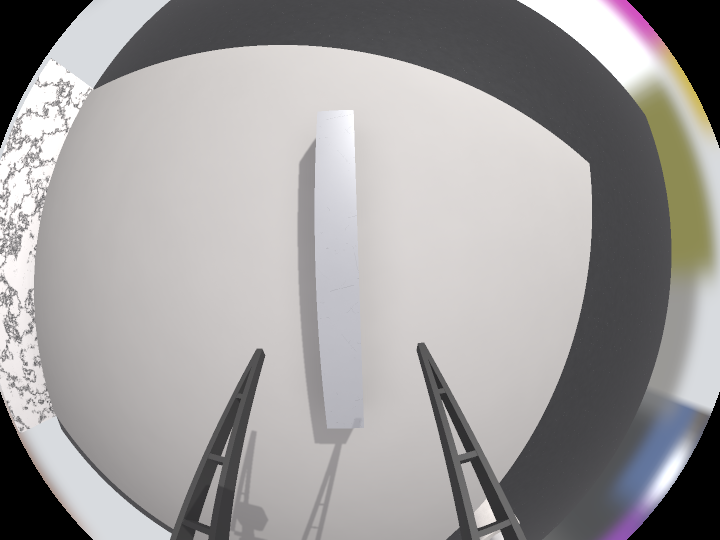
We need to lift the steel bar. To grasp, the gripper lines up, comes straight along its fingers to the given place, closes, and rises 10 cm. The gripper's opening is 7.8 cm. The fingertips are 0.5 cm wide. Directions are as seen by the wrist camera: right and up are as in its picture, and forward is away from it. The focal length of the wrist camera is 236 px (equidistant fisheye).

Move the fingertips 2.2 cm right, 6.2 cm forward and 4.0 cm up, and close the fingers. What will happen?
A finger hits the steel bar on the way in.

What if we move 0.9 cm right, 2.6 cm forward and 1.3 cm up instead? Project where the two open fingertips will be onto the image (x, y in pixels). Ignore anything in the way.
[292, 319] and [422, 312]

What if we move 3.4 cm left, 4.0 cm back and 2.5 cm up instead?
[154, 312] and [341, 313]
